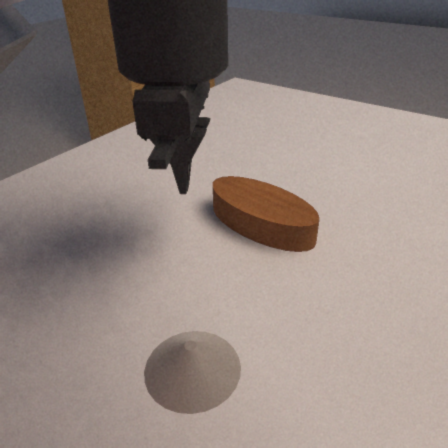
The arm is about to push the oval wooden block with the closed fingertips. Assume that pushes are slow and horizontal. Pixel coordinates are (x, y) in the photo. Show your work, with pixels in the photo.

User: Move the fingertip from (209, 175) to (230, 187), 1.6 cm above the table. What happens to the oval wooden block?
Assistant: Center of mass: (262, 211)
The line of the push goes through the center of mass.
That leaves almost no lever to turn it.
Answer: It slides along with almost no turn.
